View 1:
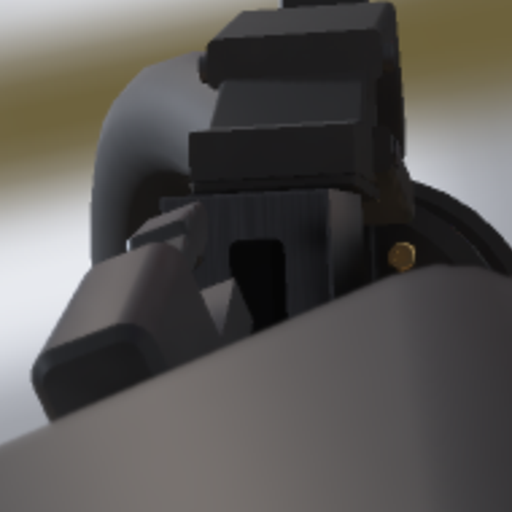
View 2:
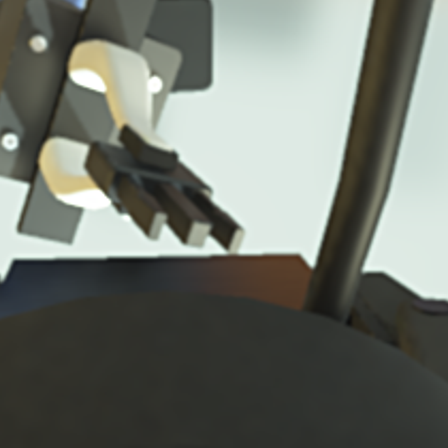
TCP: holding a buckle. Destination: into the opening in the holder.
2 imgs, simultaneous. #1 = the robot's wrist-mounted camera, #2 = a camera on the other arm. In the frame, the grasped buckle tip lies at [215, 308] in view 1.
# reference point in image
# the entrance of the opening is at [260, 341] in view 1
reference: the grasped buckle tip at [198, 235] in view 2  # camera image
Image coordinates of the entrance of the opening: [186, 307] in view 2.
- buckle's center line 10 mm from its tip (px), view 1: [207, 341]
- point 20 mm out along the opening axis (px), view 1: [222, 354]
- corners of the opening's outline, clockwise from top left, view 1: [228, 240], [284, 237], [293, 442], [237, 444]
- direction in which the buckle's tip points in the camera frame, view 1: [-0.05, -0.25, 0.97]
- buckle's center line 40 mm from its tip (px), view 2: [142, 174]
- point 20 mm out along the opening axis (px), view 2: [177, 269]
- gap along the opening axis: 34 mm
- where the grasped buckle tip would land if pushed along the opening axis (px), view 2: [219, 290]
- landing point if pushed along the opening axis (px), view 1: [282, 295]

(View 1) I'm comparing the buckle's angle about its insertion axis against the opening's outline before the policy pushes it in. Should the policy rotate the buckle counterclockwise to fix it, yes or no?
No.

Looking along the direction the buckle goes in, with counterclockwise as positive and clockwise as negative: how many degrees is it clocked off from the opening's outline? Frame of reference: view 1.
18°

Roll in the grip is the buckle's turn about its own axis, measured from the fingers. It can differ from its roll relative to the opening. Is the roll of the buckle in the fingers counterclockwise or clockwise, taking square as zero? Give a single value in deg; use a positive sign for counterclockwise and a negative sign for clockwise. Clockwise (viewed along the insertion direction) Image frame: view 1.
-3

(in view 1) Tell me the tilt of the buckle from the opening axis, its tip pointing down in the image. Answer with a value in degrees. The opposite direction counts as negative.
-16

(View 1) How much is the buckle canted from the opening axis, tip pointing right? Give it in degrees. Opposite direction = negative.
-10

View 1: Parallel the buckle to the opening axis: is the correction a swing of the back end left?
yes

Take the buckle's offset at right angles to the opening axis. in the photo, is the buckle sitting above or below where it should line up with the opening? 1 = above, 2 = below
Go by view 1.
1

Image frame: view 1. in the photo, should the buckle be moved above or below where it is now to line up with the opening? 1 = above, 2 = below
2

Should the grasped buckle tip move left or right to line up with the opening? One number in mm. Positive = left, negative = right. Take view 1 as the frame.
3

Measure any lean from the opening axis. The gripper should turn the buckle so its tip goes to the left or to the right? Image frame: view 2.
So the tip goes to the left.

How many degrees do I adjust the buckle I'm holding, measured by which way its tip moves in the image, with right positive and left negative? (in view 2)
-13°
